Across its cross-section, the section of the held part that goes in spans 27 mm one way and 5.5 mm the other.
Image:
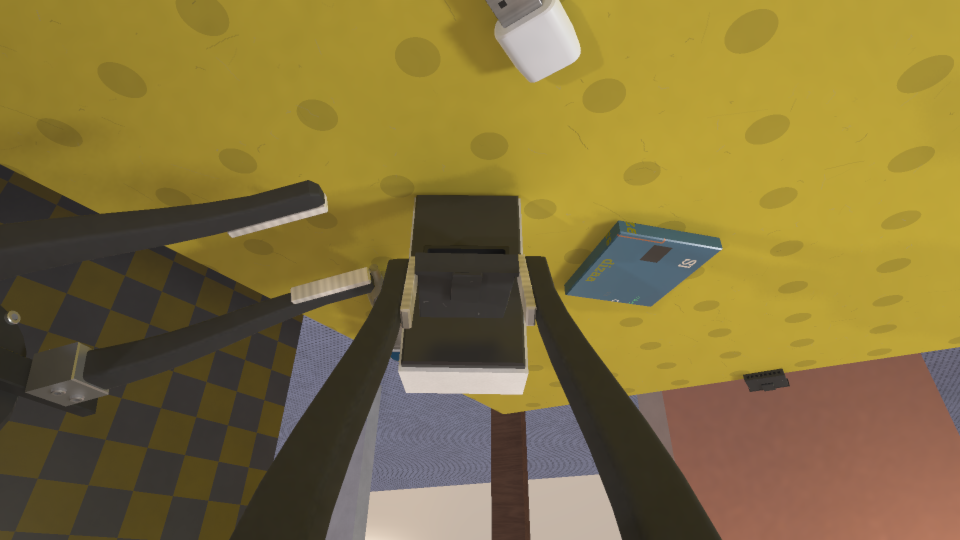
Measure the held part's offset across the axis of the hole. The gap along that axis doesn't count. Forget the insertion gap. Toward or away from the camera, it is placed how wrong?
Too much toward the camera
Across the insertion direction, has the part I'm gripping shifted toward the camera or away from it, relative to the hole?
It has shifted toward the camera.
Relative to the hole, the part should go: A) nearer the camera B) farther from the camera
B
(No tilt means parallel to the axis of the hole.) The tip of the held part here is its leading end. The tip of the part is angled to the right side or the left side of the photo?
It is angled to the left side.
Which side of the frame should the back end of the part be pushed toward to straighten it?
Left
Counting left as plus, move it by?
-2.1 mm
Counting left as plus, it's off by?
2.1 mm
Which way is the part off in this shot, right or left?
It's off to the left.
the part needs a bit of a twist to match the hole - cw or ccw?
cw
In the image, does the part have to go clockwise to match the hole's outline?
Yes.
